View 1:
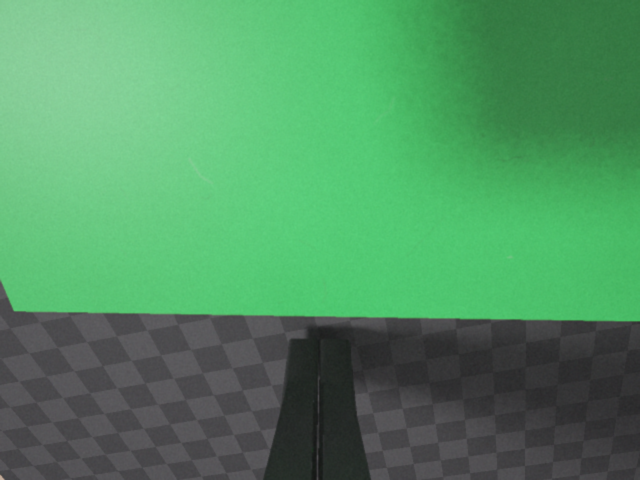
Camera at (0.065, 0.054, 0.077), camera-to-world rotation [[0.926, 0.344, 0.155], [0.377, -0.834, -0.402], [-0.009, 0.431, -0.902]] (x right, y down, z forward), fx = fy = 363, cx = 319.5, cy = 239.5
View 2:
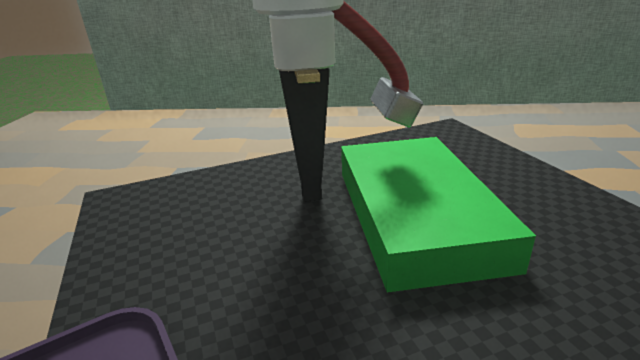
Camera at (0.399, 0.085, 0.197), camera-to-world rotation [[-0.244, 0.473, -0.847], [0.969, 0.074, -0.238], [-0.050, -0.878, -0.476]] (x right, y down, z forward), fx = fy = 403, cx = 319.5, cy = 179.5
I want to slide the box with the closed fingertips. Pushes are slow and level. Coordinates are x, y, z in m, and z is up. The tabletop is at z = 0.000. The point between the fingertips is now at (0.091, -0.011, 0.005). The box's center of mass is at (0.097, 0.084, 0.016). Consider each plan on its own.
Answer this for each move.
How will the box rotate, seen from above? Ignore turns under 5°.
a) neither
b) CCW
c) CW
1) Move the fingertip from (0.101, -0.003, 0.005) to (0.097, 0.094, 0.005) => a
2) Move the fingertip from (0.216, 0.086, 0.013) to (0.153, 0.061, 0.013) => c
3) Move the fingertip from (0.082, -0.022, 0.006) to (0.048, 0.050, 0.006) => c
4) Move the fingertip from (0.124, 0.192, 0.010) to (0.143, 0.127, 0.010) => c
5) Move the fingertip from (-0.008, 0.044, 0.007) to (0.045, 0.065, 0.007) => a
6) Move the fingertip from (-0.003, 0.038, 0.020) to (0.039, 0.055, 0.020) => a
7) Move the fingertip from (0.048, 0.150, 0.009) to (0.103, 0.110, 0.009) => c
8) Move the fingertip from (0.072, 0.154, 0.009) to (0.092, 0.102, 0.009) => a
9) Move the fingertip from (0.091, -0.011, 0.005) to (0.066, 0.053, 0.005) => c
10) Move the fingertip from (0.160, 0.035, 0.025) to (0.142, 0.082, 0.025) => b
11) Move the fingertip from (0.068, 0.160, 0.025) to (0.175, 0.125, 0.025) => c
